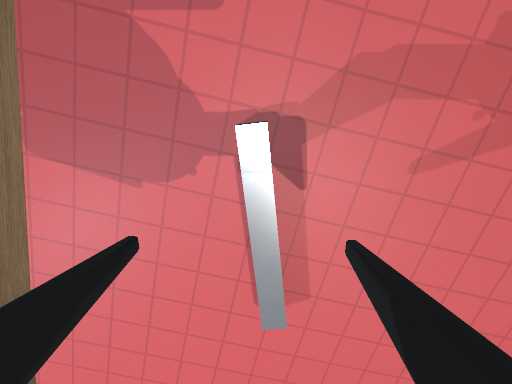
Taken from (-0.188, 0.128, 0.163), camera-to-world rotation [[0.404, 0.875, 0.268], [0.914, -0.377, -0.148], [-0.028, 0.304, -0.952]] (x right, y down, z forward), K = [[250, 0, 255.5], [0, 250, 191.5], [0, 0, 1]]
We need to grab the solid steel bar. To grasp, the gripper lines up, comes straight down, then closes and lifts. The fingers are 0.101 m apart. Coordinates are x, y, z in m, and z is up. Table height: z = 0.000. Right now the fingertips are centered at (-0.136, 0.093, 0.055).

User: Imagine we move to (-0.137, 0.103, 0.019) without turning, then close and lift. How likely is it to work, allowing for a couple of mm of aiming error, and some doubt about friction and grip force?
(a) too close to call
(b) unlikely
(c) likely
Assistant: a
